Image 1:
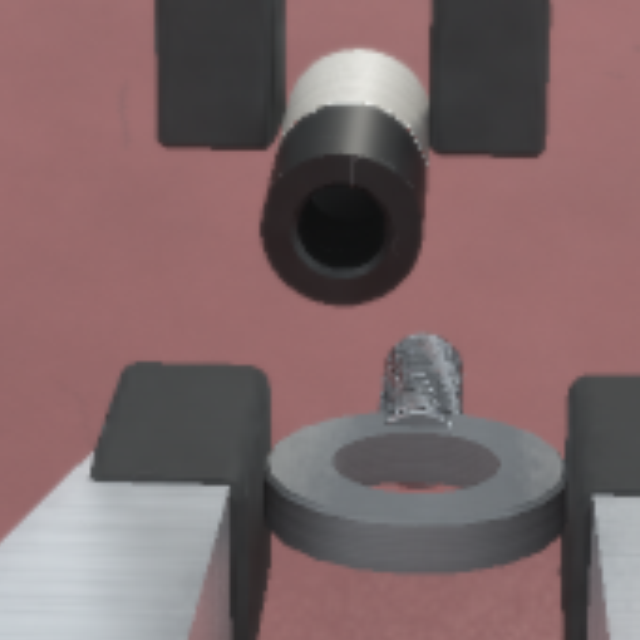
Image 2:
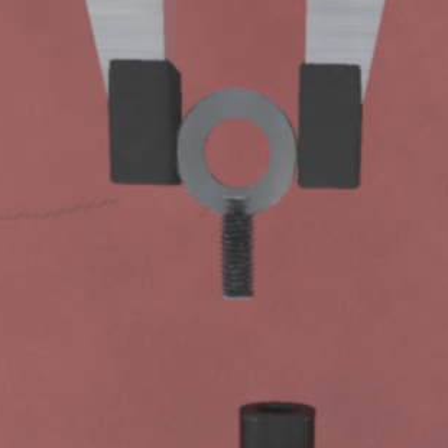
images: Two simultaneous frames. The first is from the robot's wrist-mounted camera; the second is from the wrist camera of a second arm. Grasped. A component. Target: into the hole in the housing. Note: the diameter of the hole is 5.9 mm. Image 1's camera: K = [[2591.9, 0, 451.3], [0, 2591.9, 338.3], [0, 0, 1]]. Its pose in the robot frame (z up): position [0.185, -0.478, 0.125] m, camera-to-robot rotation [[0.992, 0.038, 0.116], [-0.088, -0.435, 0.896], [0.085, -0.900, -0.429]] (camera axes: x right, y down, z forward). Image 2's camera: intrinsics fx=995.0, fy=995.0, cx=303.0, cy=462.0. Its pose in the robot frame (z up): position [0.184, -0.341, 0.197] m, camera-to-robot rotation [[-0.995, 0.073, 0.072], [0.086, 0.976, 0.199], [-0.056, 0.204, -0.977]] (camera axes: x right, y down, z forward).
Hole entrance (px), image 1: (341, 230)
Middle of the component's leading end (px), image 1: (423, 369)
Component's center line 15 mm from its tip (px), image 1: (417, 458)
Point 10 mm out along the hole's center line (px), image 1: (333, 287)
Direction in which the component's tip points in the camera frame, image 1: [0.01, -0.32, 0.95]
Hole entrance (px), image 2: (277, 408)
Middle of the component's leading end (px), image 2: (237, 297)
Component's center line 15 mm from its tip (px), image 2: (237, 187)
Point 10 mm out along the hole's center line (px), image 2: (278, 338)
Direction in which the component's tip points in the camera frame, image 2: [-0.02, 0.95, 0.32]
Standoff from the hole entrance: 15.3 mm
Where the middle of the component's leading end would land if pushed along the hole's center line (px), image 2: (237, 403)
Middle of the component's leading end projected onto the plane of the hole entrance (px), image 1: (429, 277)
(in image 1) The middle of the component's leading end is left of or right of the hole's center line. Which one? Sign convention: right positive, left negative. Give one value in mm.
6.1
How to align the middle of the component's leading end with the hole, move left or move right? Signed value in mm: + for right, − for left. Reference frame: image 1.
-6.1
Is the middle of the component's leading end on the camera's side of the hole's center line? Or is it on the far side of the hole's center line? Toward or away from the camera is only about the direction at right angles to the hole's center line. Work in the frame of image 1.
Far side
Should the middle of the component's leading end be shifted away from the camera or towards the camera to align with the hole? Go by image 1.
Towards
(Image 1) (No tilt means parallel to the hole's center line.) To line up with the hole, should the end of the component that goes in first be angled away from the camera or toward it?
toward
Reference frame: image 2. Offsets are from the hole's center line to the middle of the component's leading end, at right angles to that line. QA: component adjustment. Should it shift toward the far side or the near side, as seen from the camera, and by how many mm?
Near side, 3.4 mm
